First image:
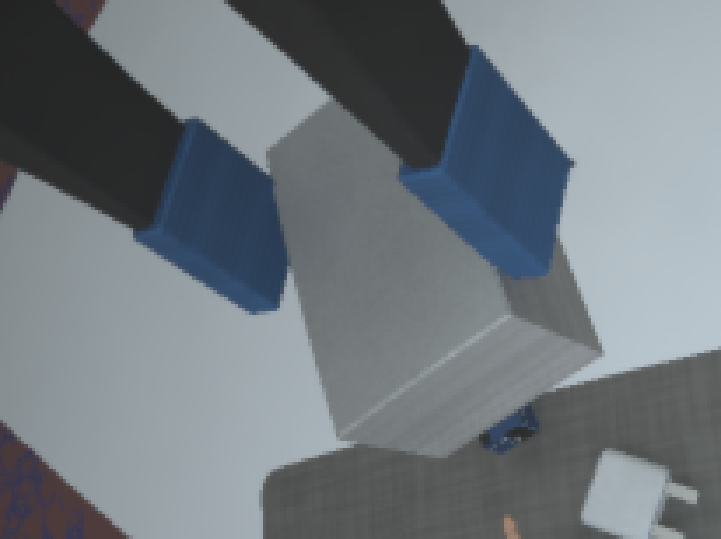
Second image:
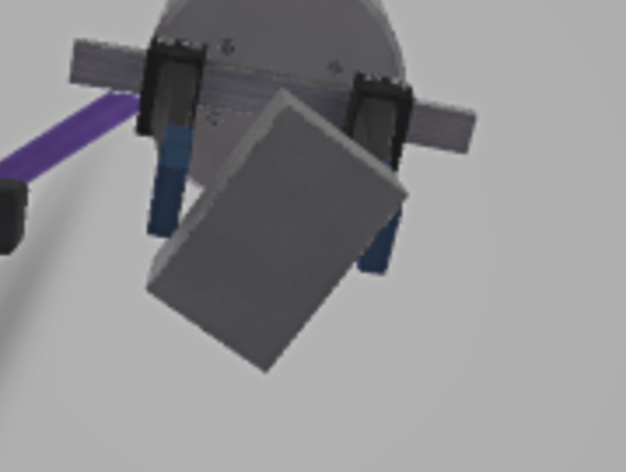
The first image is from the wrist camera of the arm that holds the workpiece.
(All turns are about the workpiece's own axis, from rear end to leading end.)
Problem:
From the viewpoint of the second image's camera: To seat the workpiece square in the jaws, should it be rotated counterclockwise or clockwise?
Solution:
Counterclockwise
